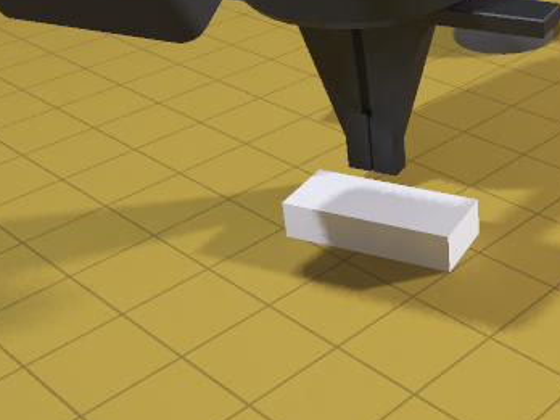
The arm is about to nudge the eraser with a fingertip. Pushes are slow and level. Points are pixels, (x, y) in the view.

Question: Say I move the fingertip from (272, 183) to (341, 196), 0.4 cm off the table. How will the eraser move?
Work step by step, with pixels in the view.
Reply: In the view, it goes mostly right.
The center of mass is at (381, 218). Projected to the push's height, it's at (381, 224).
The push's line passes above the center of mass.
Pushing right, above the center of mass, turns it clockwise.
Answer: It slides, and turns clockwise by about 10° (seen from above).
